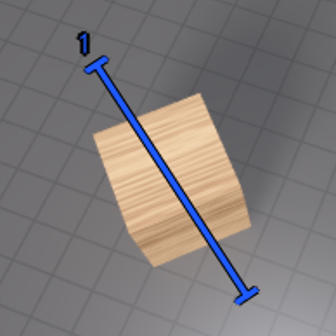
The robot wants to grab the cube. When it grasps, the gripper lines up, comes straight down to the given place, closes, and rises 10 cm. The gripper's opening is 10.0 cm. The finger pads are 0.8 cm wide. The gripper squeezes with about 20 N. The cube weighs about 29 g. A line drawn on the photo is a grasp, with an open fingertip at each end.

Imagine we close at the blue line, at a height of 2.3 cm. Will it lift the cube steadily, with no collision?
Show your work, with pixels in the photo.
Open fingertips: [96, 64] and [246, 295]
Way in: clear.
The fingers overlap it by 1.4 cm from their tips.
Width at the pads: 3.8 cm
Once gripped, the pads press on it about 10° from head-on.
Weight: about 29 g
Center of mass: [176, 182], 0.1 cm horizontally from the middle of where it's gripped
The pads can hold that.
Answer: Yes
